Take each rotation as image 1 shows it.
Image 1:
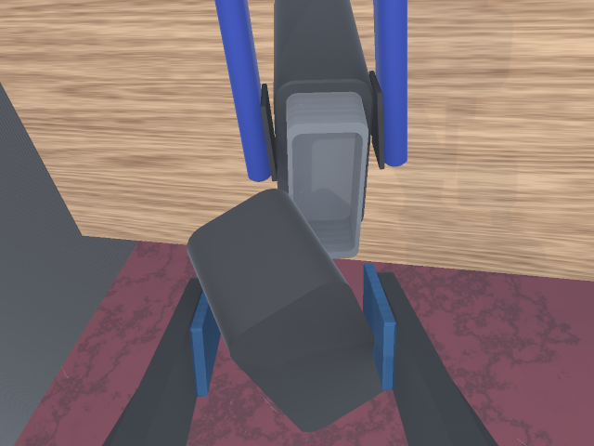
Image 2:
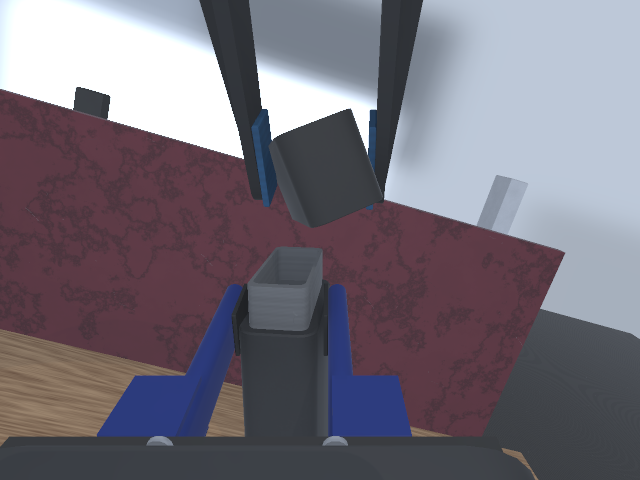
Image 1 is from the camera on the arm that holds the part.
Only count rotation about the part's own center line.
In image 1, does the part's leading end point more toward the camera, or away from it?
away
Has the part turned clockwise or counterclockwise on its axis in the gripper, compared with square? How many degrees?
19° counterclockwise
